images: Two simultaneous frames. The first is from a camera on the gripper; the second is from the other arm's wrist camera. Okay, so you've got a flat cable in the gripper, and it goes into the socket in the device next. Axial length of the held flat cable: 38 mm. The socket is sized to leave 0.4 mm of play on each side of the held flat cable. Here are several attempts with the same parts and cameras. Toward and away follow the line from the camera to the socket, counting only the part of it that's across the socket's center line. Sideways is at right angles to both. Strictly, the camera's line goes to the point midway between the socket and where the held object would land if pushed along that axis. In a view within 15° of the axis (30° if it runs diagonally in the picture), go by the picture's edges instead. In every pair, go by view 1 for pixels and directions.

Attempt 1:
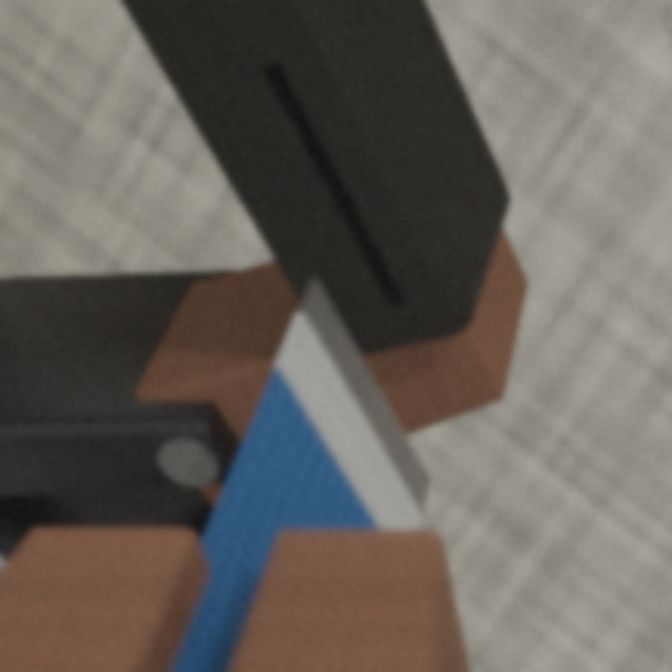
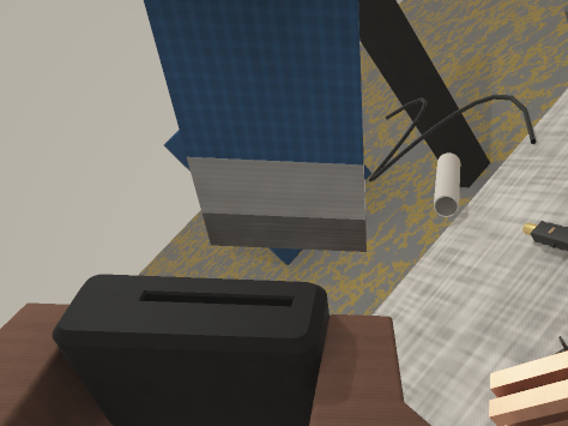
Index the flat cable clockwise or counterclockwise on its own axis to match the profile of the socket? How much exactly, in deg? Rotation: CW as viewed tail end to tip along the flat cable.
0°
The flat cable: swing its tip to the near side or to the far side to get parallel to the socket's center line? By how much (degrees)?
near side, 2°
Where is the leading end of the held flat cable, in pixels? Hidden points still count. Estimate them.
[374, 385]
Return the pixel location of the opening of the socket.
[337, 196]

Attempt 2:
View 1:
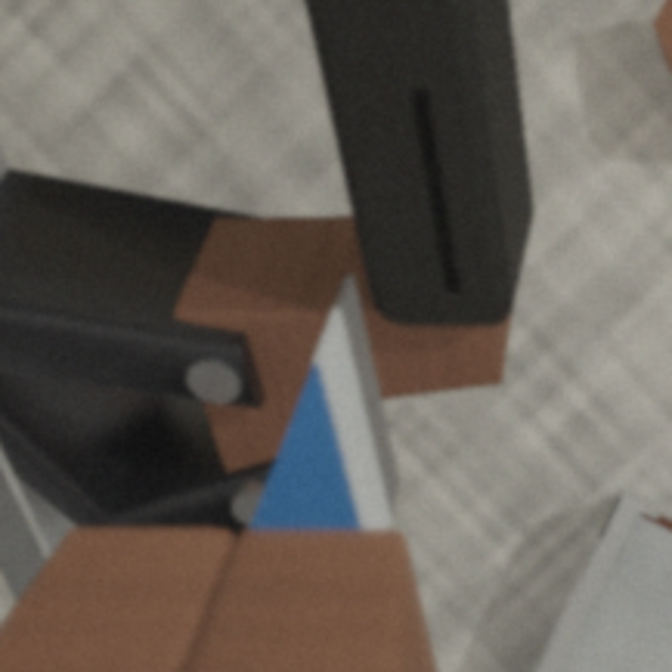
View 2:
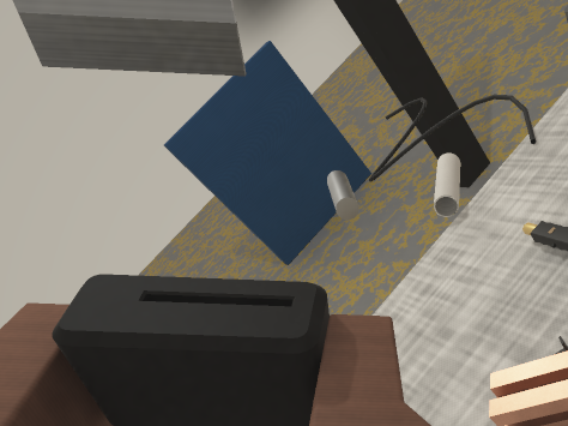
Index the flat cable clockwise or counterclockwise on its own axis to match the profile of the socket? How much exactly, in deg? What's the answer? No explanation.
0°
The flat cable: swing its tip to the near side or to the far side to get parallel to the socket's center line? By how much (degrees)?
0°
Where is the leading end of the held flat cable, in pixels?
[375, 385]
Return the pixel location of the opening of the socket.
[435, 199]

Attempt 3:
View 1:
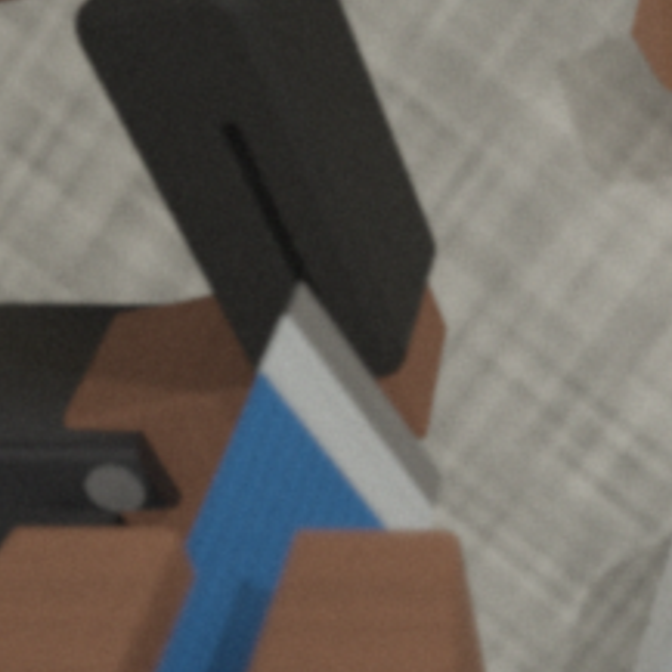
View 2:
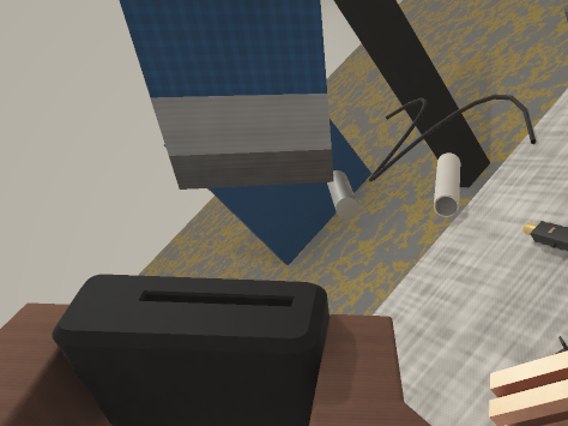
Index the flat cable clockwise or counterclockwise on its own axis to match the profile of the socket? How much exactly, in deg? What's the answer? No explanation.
clockwise, 11°
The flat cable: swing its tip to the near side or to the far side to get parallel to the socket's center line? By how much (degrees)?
far side, 1°
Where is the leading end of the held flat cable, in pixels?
[374, 385]
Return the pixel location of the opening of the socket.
[283, 245]

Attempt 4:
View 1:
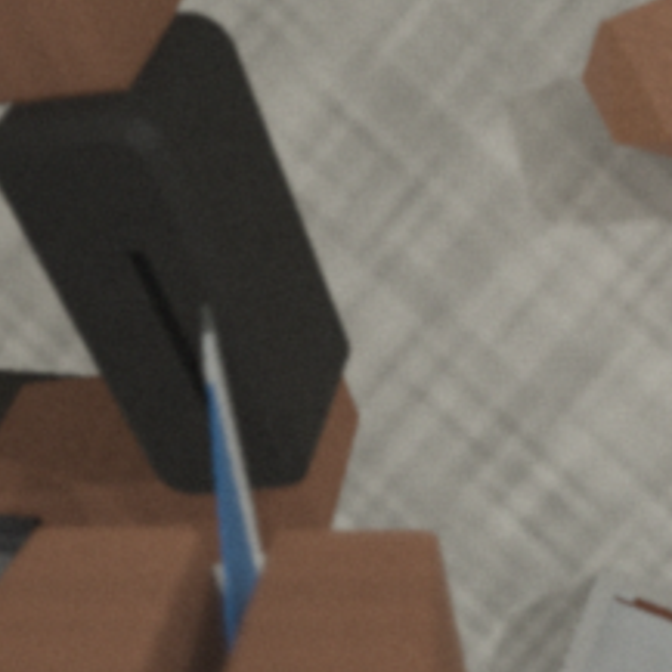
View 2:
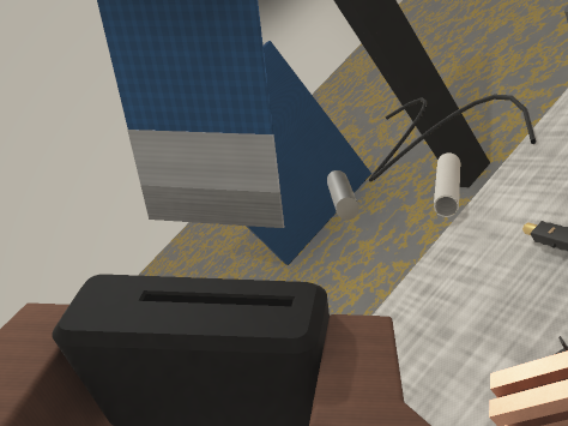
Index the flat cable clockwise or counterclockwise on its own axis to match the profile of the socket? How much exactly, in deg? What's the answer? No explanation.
counterclockwise, 11°
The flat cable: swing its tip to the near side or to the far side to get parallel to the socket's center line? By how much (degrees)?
near side, 14°
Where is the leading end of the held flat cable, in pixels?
[230, 419]
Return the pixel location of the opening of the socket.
[187, 364]

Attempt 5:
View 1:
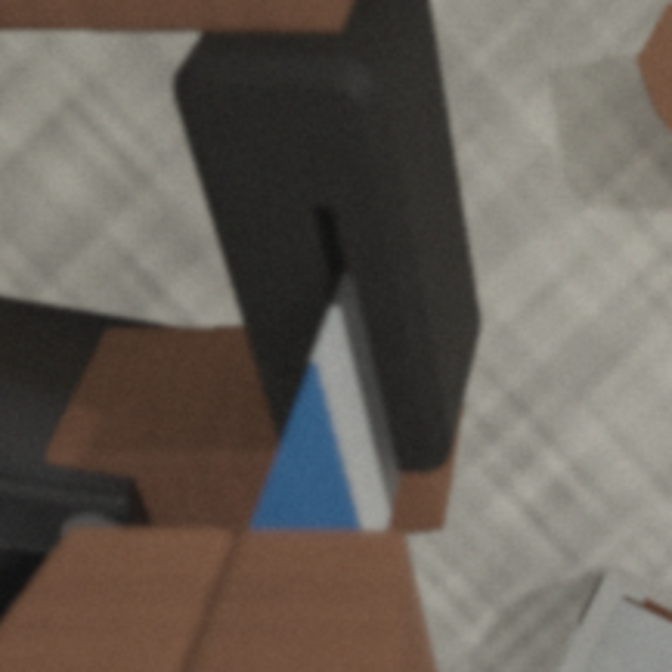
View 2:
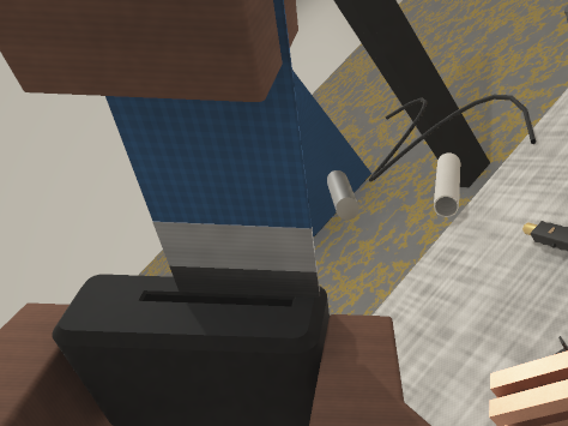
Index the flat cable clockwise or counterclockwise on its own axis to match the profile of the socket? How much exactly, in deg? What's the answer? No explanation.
0°
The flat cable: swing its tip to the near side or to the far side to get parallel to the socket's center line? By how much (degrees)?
0°
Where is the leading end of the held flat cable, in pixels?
[374, 382]
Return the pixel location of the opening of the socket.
[350, 334]
